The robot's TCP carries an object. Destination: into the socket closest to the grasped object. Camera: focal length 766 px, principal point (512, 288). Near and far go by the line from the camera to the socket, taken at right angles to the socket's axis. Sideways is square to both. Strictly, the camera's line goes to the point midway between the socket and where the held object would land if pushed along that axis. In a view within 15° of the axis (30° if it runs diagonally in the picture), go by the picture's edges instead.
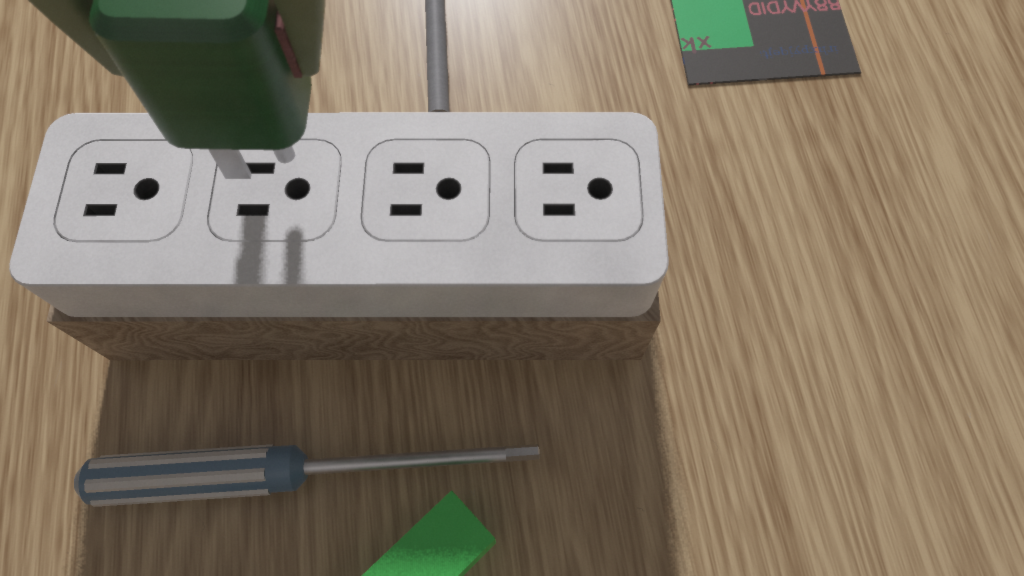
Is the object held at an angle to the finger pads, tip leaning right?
no

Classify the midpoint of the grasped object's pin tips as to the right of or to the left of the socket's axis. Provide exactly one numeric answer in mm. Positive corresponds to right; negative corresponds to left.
1.3

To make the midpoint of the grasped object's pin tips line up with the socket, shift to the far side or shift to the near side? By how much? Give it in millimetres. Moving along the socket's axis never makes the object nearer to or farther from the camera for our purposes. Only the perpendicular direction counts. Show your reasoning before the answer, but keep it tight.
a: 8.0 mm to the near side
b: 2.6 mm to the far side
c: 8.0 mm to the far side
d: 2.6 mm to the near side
Tip at (262, 156), socket at (275, 188)
Gap along the axis ≈ 11.4 mm
Pushed straight in, it lands at (275, 179)
Its miss has a component of 8.3 px to the far side
Scale that way ≈ 3.19 px/mm
Offset = 8.3 / 3.19 = 2.6 mm
So: d

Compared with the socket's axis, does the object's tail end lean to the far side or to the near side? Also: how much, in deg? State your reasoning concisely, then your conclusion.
If it were straight, the object would be seen about 37° from end-on
It's seen about 37° from end-on
Its tail end leans 37 - 37 = 0°
So: 0°

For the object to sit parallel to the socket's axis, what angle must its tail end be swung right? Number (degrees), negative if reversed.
-2

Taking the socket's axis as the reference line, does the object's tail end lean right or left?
right

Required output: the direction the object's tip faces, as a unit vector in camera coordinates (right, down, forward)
[-0.03, 0.41, 0.91]

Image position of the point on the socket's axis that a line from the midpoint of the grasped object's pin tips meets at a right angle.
(262, 166)
